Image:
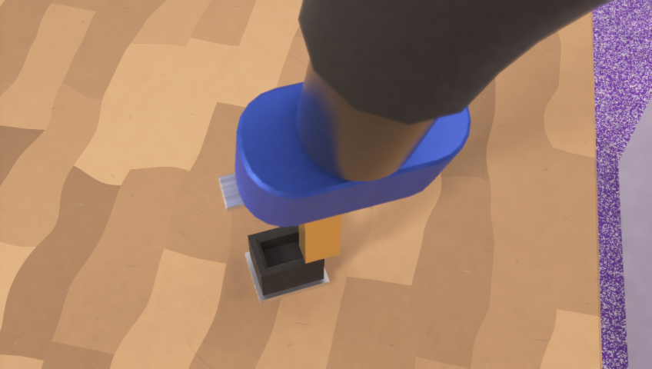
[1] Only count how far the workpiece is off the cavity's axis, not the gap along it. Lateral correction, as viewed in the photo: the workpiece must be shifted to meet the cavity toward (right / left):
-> Left
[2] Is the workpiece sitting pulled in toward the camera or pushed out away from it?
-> Pulled in toward the camera, 8.0 mm.
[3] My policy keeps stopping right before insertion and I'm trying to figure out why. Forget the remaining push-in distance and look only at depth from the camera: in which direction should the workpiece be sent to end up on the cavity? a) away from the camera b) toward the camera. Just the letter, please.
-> a
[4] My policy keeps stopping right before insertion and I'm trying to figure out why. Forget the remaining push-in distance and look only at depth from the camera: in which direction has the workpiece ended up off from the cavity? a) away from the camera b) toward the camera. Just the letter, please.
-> b
